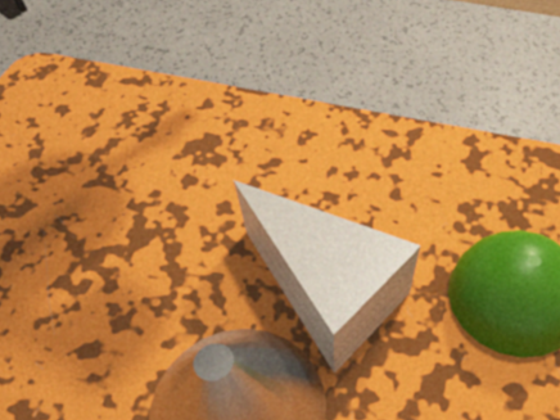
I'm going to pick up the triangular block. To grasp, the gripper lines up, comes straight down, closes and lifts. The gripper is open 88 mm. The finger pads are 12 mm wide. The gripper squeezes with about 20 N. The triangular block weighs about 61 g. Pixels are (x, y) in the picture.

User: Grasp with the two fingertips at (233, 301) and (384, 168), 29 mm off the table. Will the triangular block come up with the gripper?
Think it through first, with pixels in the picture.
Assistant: Way in: clear.
The fingers overlap it by 7 mm from their tips.
Width at the pads: 26 mm
Once gripped, the pads press on it about 20° from head-on.
Weight: about 61 g
Center of mass: (327, 273), 13 mm horizontally from the middle of where it's gripped
The pads can hold that.
Answer: Yes
